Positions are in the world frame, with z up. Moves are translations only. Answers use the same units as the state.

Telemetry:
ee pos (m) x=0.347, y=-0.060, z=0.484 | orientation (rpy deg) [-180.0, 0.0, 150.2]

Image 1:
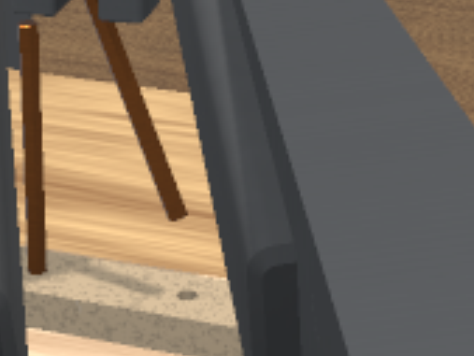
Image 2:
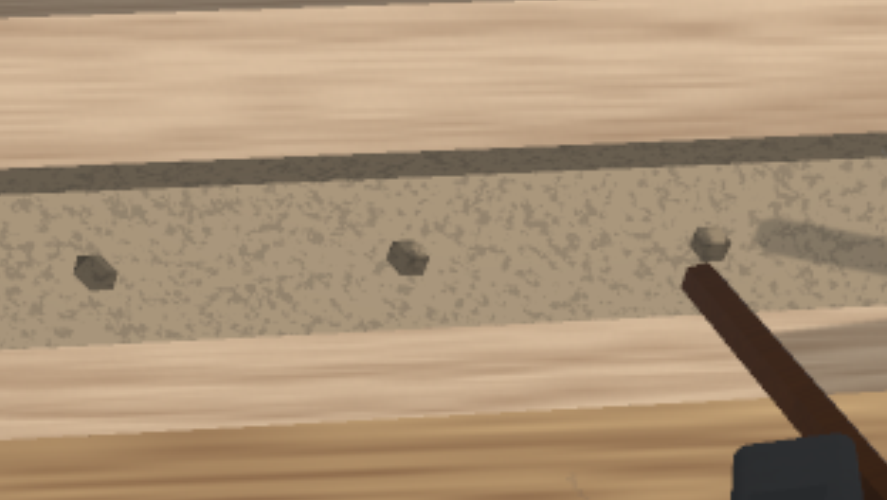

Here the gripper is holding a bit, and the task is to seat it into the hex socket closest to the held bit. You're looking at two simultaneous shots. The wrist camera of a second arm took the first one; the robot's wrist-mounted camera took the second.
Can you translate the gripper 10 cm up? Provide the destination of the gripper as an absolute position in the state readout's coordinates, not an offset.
x=0.347, y=-0.060, z=0.584

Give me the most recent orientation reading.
[-180.0, 0.0, 150.2]
